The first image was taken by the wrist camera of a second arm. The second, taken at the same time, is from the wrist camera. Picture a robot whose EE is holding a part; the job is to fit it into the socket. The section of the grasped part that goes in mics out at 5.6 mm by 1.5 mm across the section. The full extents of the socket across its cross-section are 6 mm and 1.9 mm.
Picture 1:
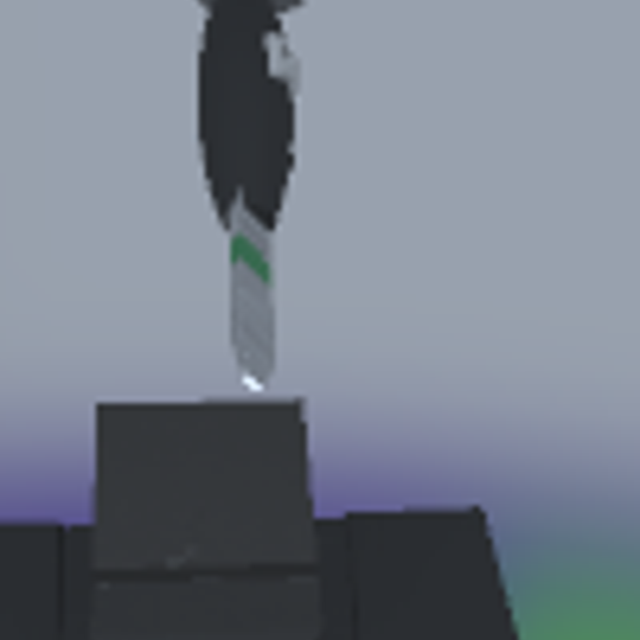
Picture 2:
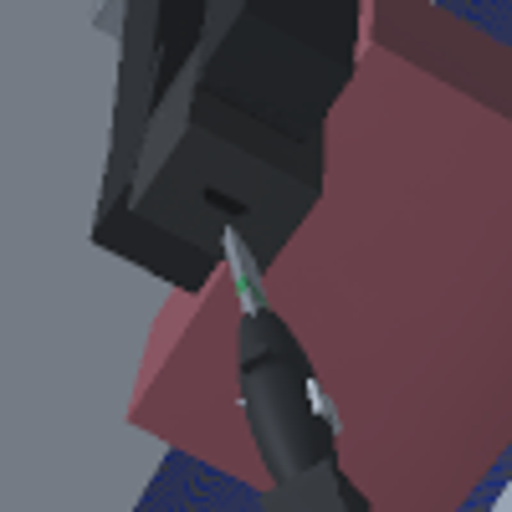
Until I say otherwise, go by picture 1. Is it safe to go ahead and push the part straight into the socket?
No. Tilt the part's back end 16° further from the camera, pivoting on its leading end. Turn it 29° anticlockwise, as seen from its back end. Shift the part 4.1 mm to the left. Then guide it straight in.

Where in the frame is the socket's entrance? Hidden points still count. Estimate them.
(202, 491)

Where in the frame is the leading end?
(251, 382)

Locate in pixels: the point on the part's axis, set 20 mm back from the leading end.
(247, 179)

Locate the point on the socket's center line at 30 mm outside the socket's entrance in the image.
(195, 243)

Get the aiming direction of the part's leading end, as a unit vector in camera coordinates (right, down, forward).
[-0.01, 0.76, -0.65]

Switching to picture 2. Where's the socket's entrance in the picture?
(224, 203)

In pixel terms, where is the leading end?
(232, 233)

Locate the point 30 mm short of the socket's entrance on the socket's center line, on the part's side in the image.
(204, 350)

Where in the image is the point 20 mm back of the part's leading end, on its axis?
(268, 352)

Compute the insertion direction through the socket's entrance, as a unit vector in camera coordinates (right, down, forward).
[0.03, -0.52, 0.85]

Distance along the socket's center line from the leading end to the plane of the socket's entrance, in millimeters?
12.4 mm

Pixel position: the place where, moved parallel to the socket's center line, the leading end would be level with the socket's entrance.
(239, 177)

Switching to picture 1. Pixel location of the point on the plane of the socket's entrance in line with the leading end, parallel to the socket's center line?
(258, 493)

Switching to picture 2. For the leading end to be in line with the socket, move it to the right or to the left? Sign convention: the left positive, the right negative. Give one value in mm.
1.4

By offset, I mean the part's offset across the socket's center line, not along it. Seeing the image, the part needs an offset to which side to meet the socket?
The left
